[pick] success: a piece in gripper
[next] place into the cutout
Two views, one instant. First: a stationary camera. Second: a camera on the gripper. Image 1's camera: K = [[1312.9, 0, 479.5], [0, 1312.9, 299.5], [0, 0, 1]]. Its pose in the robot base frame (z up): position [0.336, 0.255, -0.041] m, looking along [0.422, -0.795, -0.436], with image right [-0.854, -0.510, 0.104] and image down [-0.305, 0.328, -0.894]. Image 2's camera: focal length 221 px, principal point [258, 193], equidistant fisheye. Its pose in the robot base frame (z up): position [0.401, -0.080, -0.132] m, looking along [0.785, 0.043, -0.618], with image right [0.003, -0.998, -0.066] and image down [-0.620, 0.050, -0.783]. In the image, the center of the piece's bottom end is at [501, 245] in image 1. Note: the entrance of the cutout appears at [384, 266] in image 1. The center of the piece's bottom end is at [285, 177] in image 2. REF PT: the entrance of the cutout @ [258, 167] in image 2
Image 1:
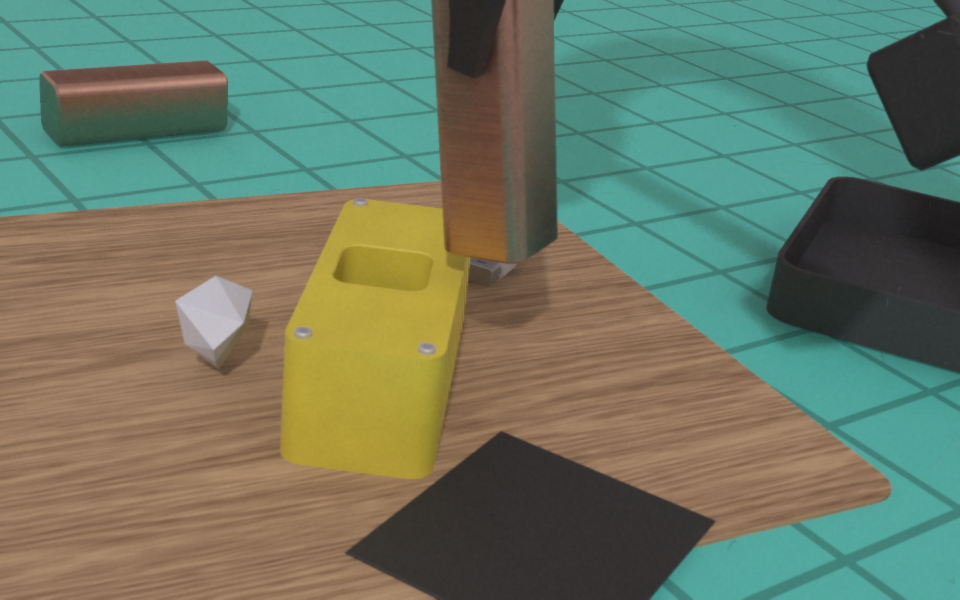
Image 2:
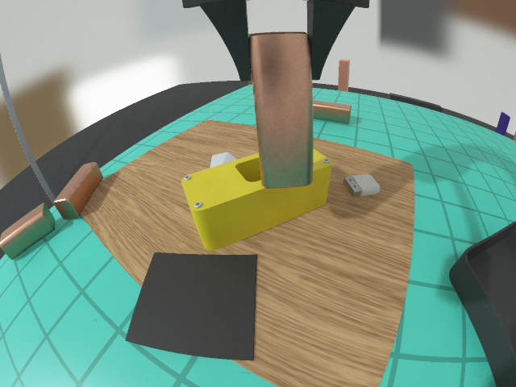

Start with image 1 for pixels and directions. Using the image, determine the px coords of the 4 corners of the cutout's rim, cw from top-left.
[346, 242], [435, 254], [425, 292], [330, 280]

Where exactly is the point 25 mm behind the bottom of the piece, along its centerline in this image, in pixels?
[499, 171]

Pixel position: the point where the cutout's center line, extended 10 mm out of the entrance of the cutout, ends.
[386, 238]

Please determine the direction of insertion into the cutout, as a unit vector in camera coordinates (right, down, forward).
[-0.10, 0.89, 0.44]

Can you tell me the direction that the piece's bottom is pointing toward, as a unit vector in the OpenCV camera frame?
[0.04, 0.92, 0.38]

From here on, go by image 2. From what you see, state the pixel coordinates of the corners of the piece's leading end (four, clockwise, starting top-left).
[263, 169], [303, 167], [311, 185], [263, 189]

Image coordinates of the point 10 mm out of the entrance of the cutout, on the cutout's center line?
[257, 156]

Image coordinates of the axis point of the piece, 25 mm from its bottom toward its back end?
[284, 138]

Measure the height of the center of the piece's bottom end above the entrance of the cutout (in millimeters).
12

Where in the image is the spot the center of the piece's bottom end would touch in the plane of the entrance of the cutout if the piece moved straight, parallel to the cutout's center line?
[285, 192]

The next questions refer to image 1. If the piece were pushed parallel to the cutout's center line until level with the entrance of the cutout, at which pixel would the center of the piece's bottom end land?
[497, 280]

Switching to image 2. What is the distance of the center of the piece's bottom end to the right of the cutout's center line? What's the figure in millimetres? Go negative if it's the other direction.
18

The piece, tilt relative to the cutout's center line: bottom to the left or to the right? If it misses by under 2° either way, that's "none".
none

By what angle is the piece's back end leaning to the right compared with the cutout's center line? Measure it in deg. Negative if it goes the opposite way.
-1

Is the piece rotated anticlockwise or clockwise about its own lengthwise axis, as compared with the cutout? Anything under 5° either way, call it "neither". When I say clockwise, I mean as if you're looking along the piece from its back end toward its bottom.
Clockwise

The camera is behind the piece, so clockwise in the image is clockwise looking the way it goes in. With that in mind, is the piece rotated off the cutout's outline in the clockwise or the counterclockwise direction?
It's rotated off in the clockwise direction.

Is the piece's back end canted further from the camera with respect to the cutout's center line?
Yes

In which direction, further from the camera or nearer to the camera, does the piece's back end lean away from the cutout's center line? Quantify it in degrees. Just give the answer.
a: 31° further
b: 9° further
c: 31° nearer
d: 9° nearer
b

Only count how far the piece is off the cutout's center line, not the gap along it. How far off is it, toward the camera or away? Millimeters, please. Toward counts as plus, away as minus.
+33 mm

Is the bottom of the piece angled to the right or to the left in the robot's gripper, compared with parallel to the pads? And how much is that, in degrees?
2° right

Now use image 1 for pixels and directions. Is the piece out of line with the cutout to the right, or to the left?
right

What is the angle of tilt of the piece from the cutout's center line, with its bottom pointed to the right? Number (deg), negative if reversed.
8

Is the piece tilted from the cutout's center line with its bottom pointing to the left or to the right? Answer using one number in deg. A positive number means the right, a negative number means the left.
8
